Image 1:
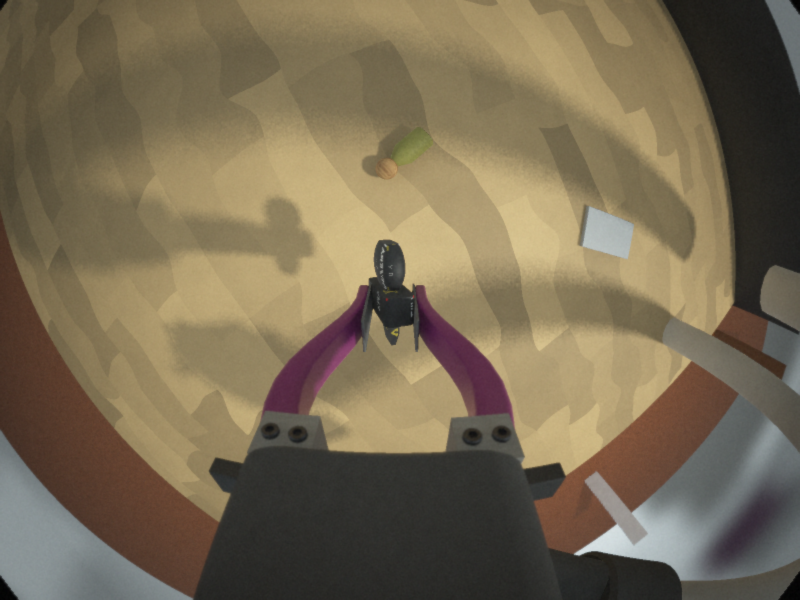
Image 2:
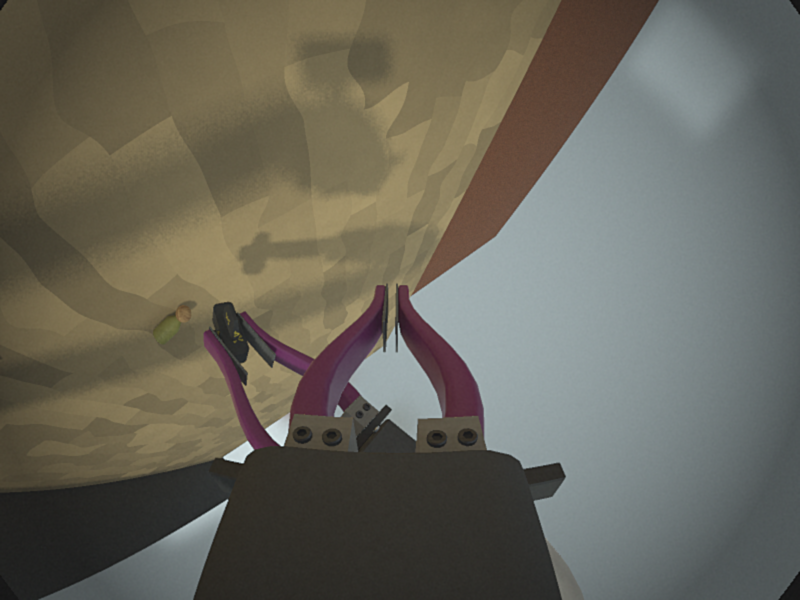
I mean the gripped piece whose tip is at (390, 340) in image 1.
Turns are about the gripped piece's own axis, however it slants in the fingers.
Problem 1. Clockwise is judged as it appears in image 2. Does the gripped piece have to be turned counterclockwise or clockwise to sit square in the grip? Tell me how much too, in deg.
counterclockwise, 17°
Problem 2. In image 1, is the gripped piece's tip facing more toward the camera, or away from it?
away
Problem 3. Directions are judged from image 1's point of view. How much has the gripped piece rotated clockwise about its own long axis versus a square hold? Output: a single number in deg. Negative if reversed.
-17
